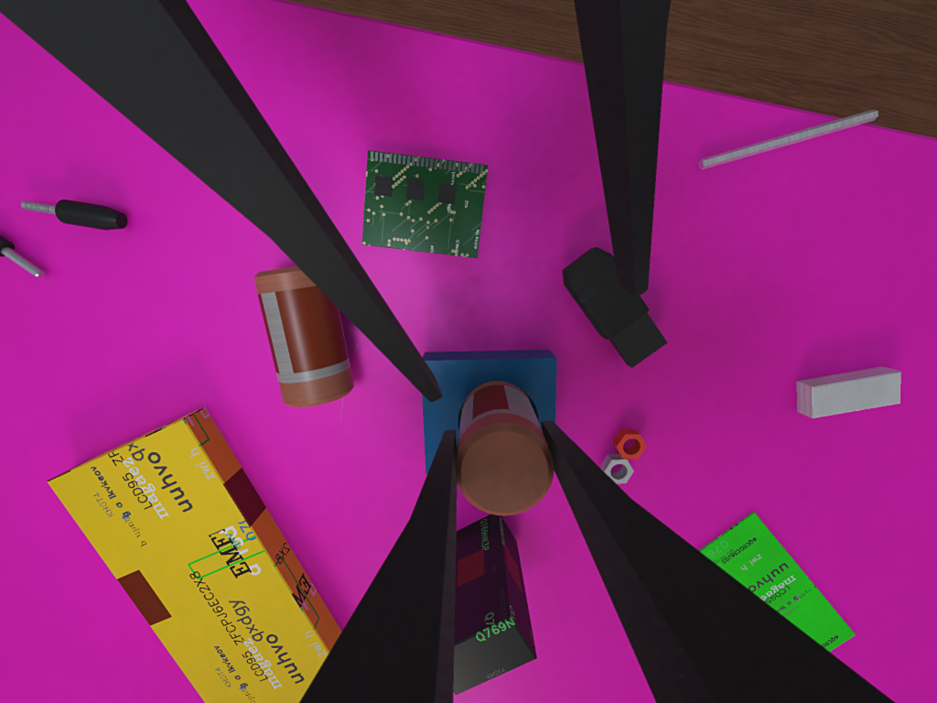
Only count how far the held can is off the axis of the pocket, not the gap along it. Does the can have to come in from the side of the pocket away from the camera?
No
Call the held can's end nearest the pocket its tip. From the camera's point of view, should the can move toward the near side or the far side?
Toward the far side.
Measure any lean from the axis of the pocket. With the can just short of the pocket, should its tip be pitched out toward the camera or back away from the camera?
Out toward the camera
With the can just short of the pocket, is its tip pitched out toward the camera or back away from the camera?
Back away from the camera
